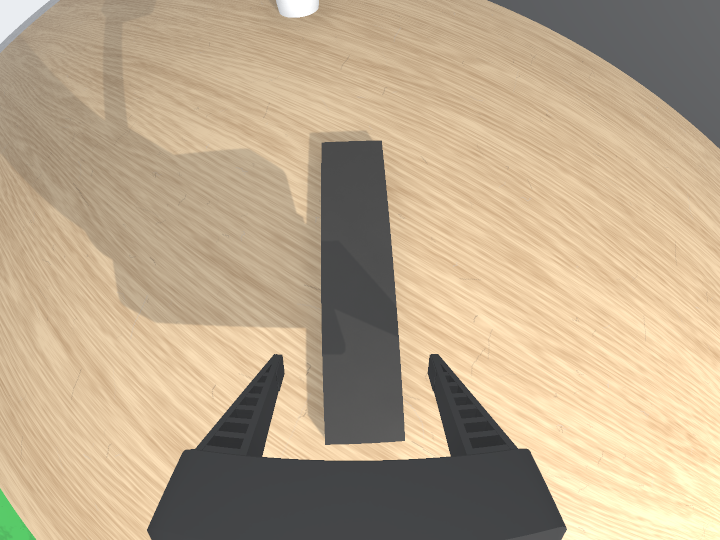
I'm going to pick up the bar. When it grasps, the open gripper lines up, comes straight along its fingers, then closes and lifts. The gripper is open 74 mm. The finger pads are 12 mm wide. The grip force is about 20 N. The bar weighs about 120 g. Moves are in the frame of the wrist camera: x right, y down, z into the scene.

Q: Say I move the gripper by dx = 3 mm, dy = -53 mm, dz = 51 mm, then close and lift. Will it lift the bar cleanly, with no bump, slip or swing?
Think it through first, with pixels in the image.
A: Open fingertips: (303, 261) and (419, 261)
Their height above the table: 7 mm
Way in: clear.
The fingers overlap it by 15 mm from their tips.
Width at the pads: 44 mm
Once gripped, the pads press on it head-on.
Weight: about 120 g
Center of mass: (357, 274)
The pads can hold that.
Answer: Yes.
